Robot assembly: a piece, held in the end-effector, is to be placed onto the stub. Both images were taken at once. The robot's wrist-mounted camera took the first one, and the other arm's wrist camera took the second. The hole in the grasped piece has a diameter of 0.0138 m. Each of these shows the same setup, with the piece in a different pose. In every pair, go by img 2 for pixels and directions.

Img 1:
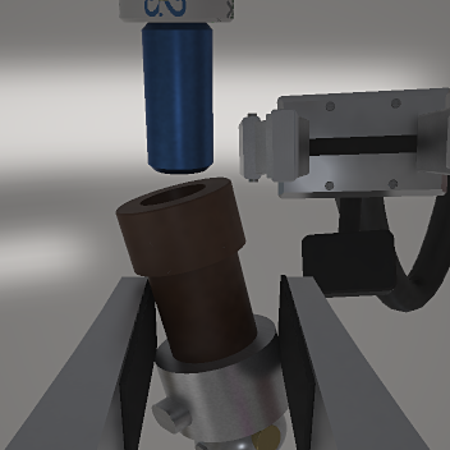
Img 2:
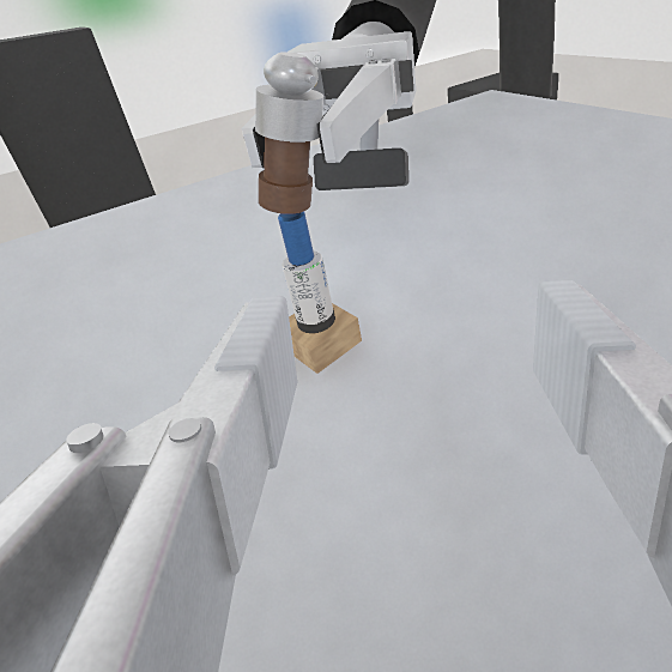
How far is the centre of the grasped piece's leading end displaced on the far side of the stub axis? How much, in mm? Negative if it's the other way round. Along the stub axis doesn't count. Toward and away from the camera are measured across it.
0

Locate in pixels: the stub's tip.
[290, 212]

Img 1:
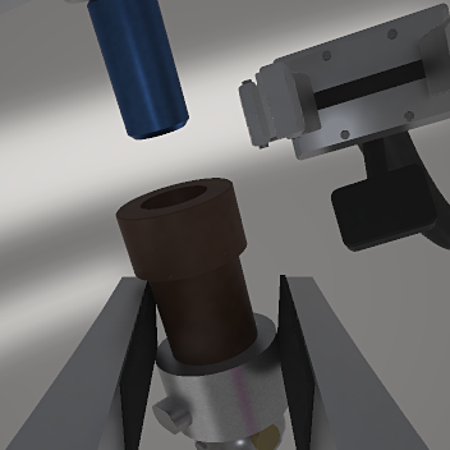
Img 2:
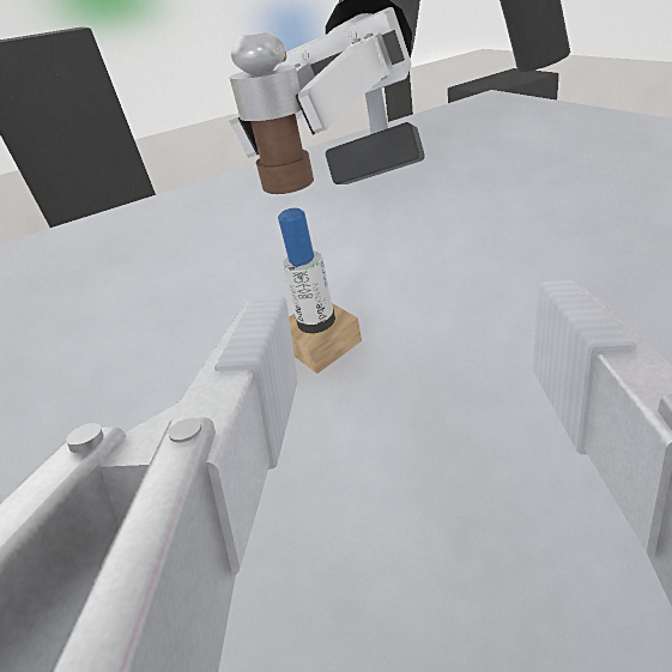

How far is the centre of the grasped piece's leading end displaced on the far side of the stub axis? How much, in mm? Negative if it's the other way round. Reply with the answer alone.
6

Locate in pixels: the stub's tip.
[290, 212]

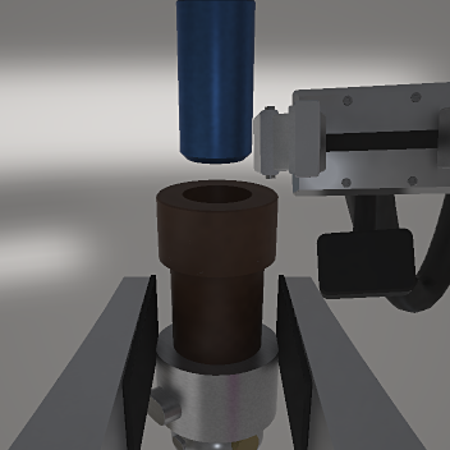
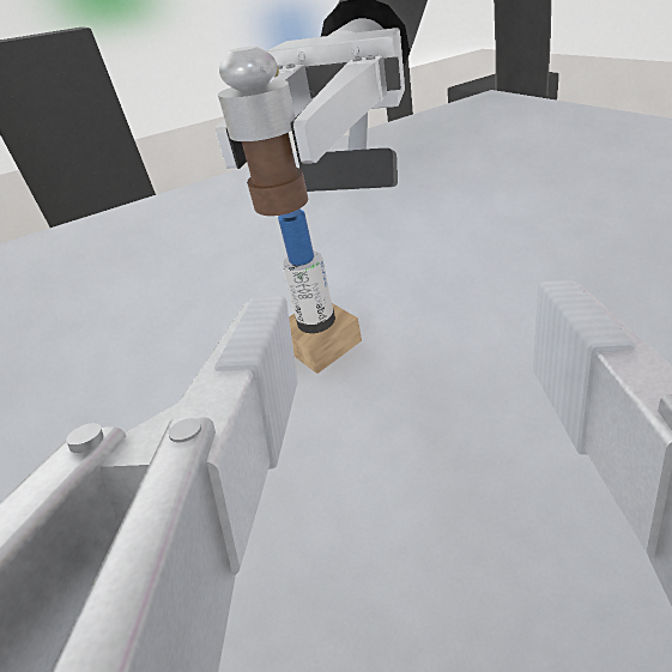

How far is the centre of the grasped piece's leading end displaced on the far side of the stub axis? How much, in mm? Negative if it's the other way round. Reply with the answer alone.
-8

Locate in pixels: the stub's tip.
[290, 212]

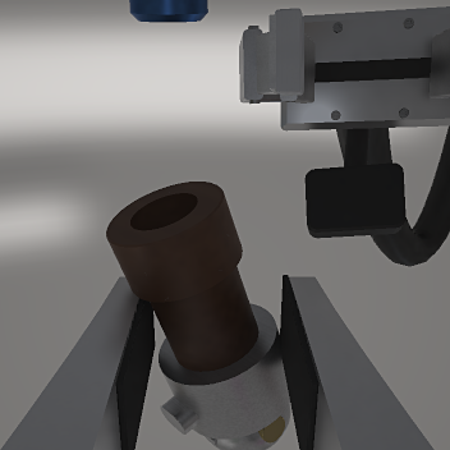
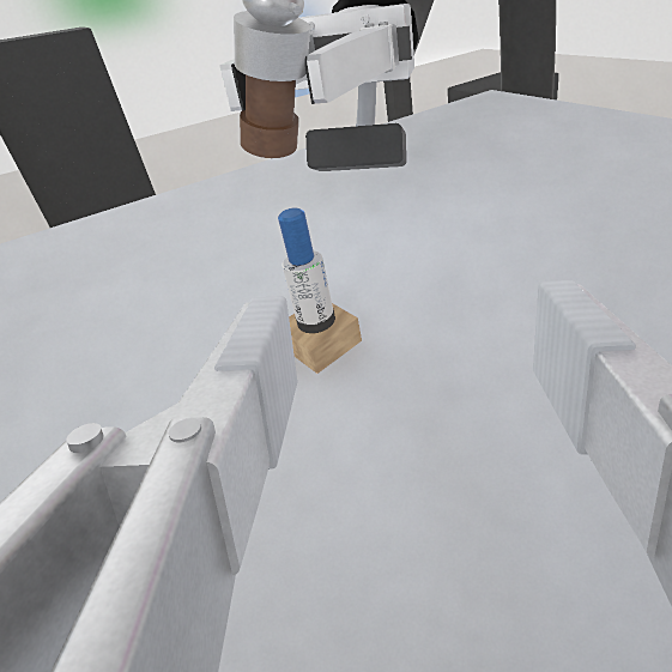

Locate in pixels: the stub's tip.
[290, 212]
